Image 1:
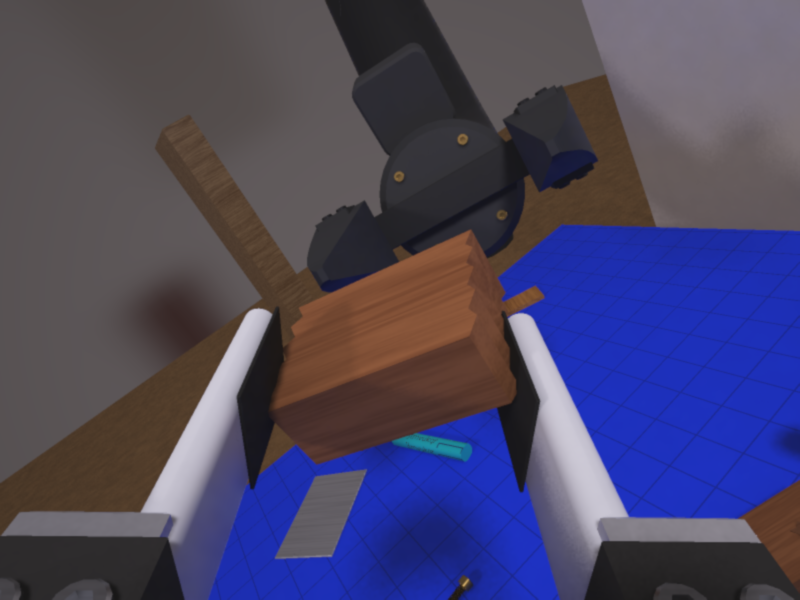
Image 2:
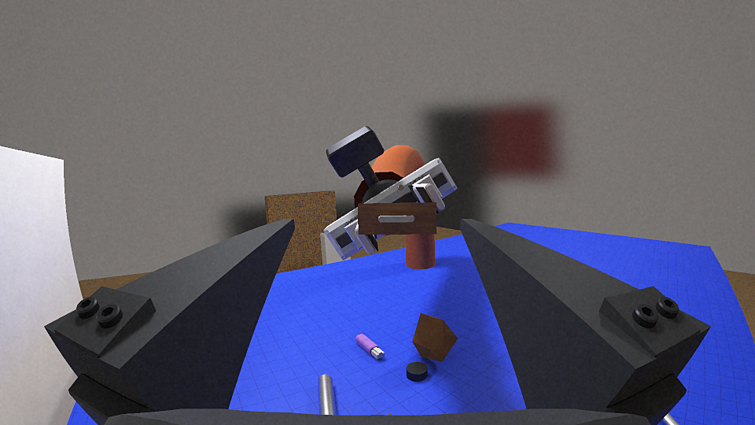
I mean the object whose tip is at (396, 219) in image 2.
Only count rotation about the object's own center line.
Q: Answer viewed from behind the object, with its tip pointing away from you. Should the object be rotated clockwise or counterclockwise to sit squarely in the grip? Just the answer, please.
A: Clockwise
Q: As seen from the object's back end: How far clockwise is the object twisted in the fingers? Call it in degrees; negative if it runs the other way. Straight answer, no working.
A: -31
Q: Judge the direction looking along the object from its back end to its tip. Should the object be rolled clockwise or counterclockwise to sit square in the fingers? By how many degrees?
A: 31 deg clockwise
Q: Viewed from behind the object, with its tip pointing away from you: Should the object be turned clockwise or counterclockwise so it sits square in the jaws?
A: Clockwise
